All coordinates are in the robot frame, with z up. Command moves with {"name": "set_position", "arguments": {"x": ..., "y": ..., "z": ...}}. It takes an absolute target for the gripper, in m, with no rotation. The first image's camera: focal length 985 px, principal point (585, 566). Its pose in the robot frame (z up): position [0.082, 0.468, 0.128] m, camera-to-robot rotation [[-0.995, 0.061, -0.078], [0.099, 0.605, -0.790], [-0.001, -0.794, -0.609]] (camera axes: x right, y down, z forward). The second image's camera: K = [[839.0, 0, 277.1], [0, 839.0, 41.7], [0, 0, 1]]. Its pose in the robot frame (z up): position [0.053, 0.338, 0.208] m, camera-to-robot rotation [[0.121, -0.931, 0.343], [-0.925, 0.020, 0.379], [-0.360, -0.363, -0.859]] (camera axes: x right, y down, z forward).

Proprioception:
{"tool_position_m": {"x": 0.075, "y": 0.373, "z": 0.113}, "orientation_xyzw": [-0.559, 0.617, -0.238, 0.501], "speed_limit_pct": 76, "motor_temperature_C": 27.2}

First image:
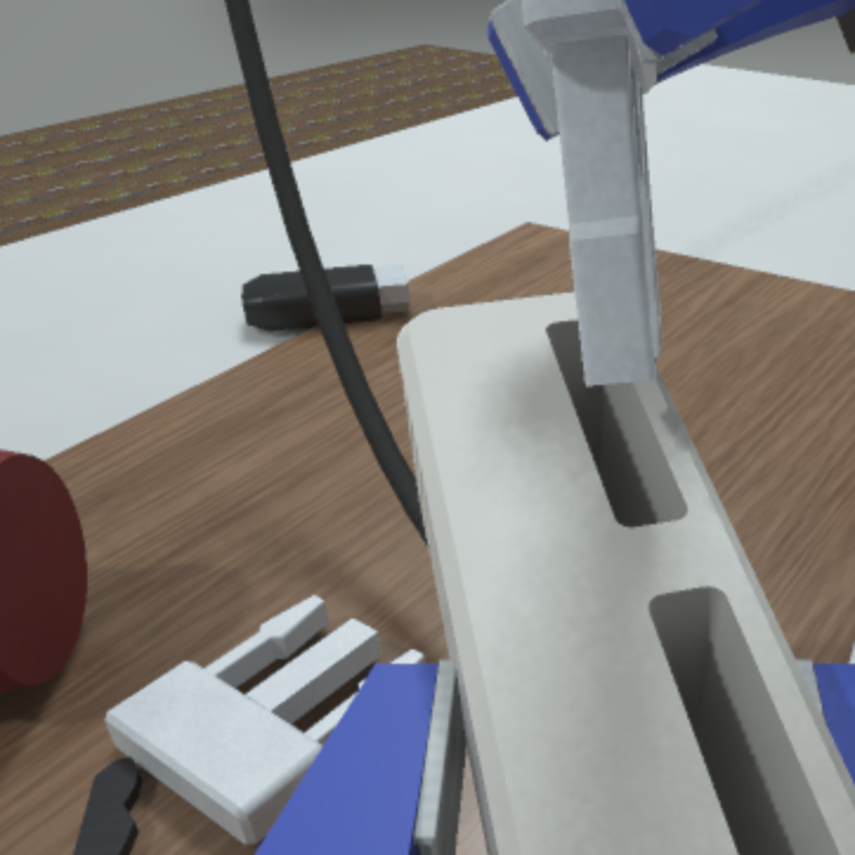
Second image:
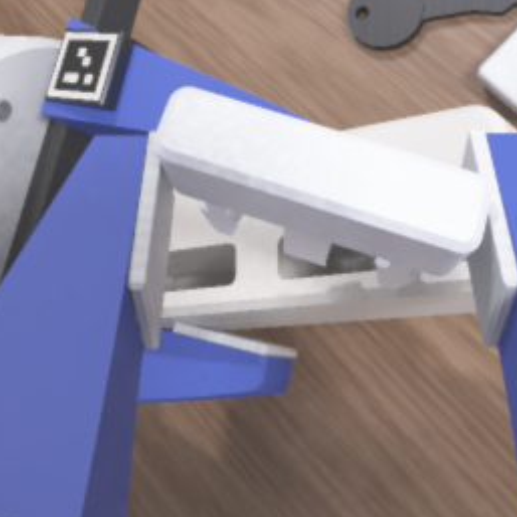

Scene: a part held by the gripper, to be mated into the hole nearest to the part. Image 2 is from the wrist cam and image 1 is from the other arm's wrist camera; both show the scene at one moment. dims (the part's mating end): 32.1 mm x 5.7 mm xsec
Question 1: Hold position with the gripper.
{"name": "set_position", "arguments": {"x": 0.075, "y": 0.373, "z": 0.113}}
